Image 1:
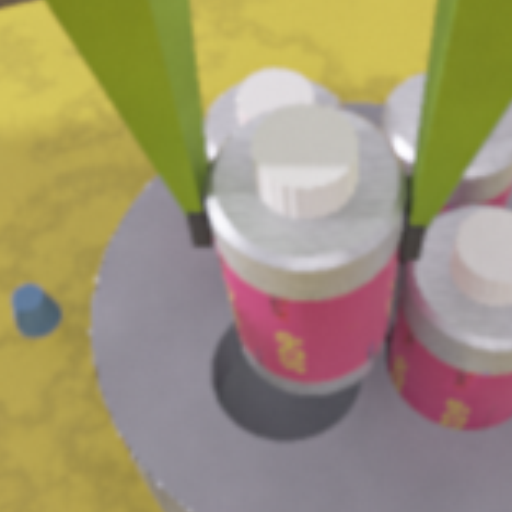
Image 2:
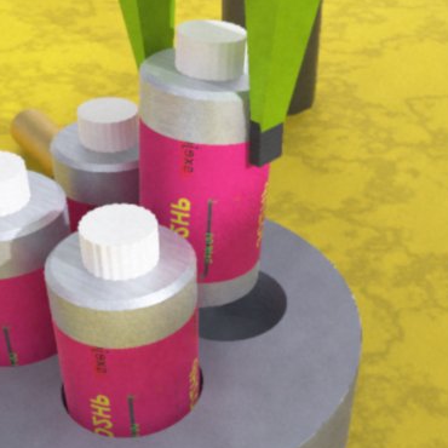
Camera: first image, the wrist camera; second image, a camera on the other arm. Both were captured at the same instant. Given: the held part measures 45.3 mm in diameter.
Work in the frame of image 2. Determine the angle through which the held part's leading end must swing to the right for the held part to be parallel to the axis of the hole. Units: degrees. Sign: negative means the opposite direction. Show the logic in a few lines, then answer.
Leading end at (198, 274)
50 mm back along its center line: (205, 157)
If it were straight, that would be at (196, 159)
The difference has a component of 8.6 px to the right
At about 2.9 px/mm, that's 8.6 / 2.9 = 3.0 mm
Its upper end leans asin(3.0 / 50) = 3° that way, so its leading end points to the left
=> 3
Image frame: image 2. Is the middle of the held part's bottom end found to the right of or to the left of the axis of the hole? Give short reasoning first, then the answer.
Leading end at (198, 274), hole at (226, 300)
Gap along the axis ≈ 13.5 mm
Pushed straight in, it lands at (199, 301)
Its miss has a component of 27.6 px to the left
Scale that way ≈ 2.52 px/mm
Offset = 27.6 / 2.52 = 11.0 mm
=> Left
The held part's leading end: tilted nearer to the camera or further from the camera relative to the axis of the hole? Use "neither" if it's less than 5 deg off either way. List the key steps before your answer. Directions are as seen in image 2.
If it were straight, the held part would be seen about 53° from end-on
It's seen about 55° from end-on
Its upper end leans 55 - 53 = 2° further from the camera, so its leading end points nearer to the camera
=> neither
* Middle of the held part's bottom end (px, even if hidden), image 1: (313, 326)
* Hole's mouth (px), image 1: (287, 366)
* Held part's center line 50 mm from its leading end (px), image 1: (309, 247)
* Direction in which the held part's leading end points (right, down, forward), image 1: [0.00, 0.55, 0.83]
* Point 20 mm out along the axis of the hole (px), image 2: (227, 259)
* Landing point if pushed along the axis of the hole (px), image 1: (312, 345)
